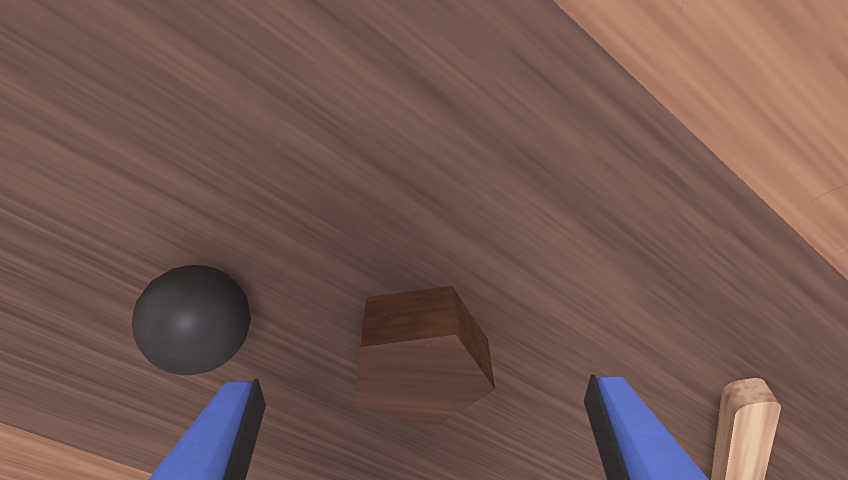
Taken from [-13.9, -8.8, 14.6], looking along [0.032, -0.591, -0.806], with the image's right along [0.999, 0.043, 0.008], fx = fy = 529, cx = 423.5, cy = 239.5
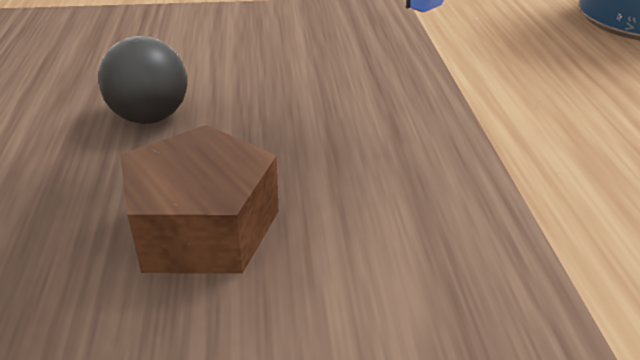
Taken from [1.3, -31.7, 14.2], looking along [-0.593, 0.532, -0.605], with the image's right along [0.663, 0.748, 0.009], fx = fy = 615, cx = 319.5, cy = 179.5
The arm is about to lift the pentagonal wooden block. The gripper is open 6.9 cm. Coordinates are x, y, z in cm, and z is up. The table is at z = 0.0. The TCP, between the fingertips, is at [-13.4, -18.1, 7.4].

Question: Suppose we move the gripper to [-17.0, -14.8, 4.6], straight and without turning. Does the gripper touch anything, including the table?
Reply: No.
